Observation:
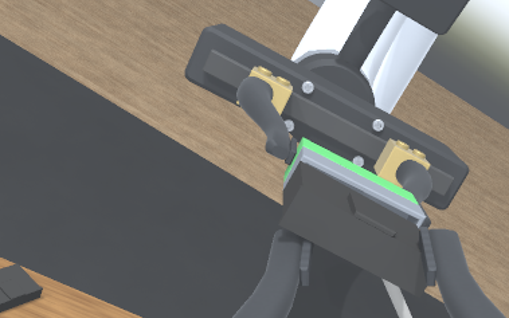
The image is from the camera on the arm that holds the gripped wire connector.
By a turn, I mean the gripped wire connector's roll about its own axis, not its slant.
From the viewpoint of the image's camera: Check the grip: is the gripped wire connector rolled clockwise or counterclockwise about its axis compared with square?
clockwise
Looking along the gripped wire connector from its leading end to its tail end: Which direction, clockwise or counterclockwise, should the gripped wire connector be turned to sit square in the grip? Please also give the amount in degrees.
clockwise, 31°
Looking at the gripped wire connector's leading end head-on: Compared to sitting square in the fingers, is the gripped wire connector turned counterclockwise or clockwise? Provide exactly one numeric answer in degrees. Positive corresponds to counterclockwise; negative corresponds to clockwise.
31
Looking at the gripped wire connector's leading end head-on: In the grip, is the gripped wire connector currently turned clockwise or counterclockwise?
counterclockwise
